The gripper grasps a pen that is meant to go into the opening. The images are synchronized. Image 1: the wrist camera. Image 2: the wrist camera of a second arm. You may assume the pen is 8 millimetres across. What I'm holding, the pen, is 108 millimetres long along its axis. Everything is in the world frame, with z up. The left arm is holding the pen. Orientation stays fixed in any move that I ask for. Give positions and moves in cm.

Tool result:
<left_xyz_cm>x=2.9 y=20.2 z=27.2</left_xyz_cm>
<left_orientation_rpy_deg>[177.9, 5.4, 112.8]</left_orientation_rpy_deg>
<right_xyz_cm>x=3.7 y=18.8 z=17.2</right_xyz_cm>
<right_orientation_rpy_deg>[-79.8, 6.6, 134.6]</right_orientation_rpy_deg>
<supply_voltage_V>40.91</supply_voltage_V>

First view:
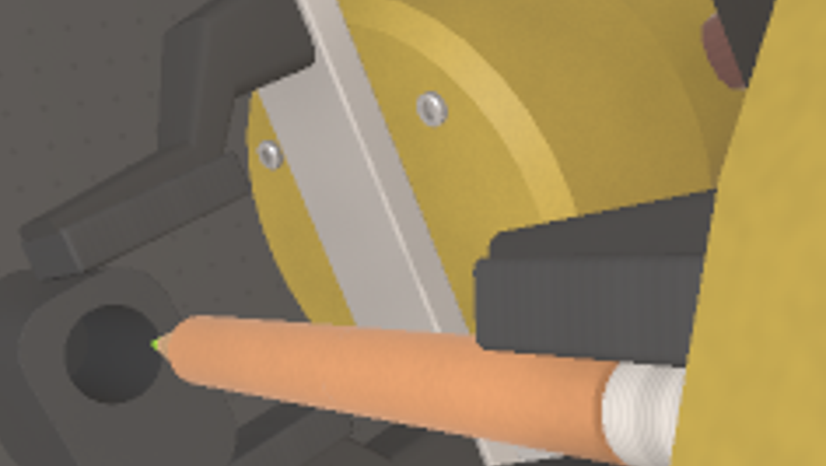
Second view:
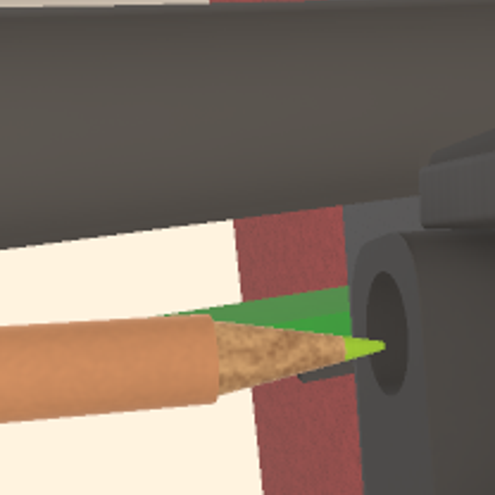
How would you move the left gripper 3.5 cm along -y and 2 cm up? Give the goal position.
x=2.9 y=16.7 z=29.2
